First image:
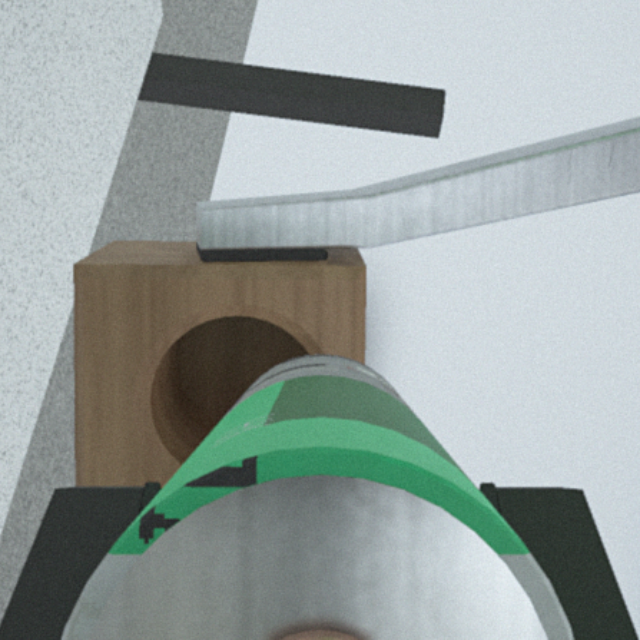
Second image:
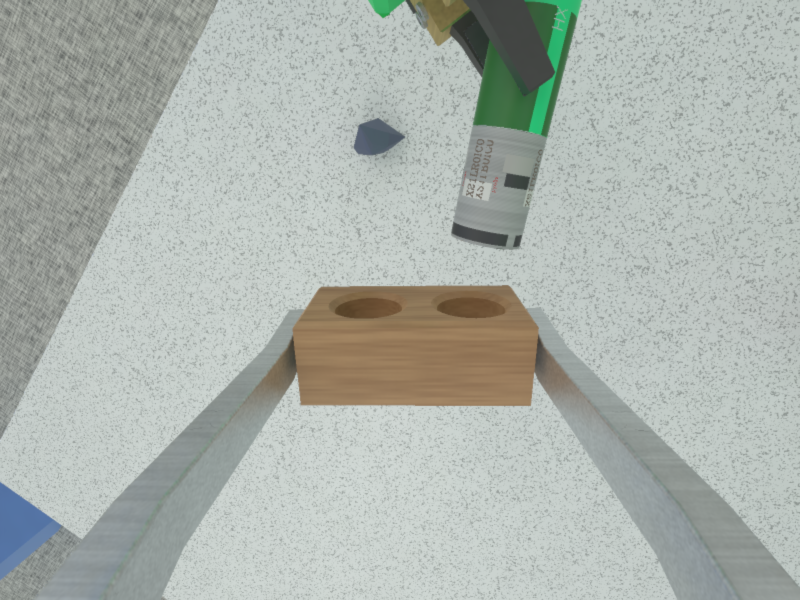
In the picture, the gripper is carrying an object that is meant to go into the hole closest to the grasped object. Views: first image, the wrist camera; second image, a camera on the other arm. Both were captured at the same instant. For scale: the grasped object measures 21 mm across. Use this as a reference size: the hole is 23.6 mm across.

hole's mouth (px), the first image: (236,404)
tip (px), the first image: (321,449)
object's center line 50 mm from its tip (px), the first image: (320,578)
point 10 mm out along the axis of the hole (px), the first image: (230,427)
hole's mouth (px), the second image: (470,303)
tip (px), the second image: (484,241)
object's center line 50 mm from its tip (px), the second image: (525,58)
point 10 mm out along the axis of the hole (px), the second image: (472,275)
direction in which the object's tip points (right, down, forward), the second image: [-0.16, 0.94, 0.32]
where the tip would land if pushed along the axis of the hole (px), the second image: (480,314)
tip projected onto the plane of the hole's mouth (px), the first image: (317,391)
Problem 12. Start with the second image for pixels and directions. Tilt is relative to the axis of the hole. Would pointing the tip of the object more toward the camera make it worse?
Yes
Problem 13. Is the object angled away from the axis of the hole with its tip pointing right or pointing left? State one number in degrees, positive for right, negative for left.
-10
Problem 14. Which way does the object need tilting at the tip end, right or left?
Right
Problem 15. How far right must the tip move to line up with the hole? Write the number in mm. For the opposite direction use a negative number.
-3.4
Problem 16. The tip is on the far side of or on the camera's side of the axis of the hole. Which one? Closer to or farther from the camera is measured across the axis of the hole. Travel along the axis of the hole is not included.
camera's side
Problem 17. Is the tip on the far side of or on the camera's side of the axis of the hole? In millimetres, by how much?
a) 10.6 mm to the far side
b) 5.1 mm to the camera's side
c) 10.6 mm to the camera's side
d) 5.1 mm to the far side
c
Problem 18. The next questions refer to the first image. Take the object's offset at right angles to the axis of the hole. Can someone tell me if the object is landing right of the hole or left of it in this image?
It's landing right of it.
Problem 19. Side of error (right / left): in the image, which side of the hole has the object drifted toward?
Right
